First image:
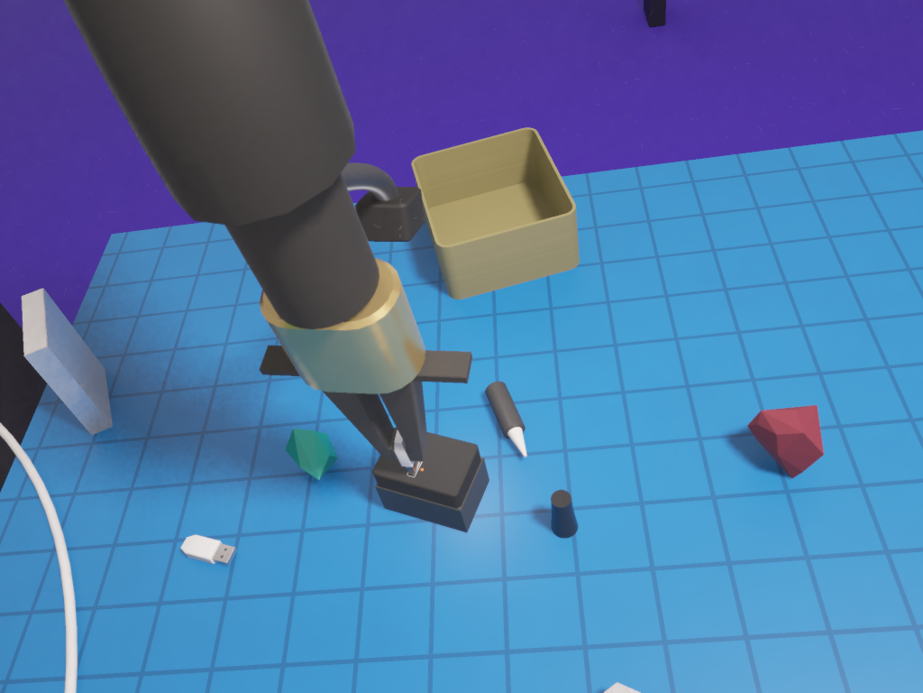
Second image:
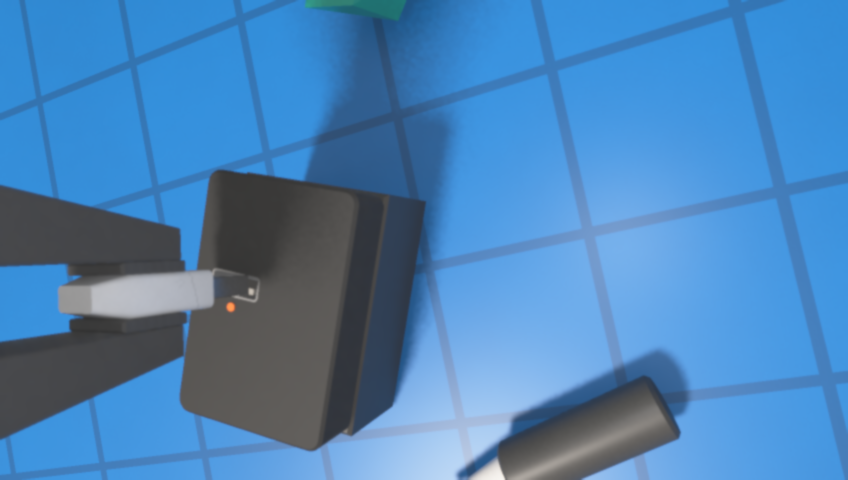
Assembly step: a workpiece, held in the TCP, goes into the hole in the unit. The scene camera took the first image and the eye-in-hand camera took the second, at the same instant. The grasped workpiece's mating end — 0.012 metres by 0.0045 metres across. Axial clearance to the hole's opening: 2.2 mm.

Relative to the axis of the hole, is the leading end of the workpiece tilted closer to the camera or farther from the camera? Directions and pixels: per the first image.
farther
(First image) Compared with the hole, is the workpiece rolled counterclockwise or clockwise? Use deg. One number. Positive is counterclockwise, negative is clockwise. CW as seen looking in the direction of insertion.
11.7
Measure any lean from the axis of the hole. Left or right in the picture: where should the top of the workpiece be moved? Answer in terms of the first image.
Right
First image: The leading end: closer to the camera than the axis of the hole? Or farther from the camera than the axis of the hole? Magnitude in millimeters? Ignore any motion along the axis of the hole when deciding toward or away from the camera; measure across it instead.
0.2 mm farther
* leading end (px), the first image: (413, 465)
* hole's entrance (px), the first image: (414, 467)
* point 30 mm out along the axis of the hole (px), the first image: (405, 441)
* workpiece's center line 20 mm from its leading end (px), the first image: (406, 450)
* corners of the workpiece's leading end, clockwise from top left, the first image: (412, 457), (419, 457), (415, 474), (408, 474)
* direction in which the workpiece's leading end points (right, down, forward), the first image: [0.18, 0.58, 0.80]
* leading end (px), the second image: (229, 284)
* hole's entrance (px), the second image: (234, 284)
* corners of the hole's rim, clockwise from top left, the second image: (214, 269), (258, 279), (255, 300), (211, 290)
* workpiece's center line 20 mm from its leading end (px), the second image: (159, 291)
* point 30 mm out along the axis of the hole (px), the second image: (136, 296)
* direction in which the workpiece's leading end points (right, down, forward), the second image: [0.42, -0.01, 0.91]
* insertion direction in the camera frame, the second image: [0.33, -0.01, 0.94]
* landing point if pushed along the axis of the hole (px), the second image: (235, 284)
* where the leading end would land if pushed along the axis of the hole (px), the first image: (414, 467)
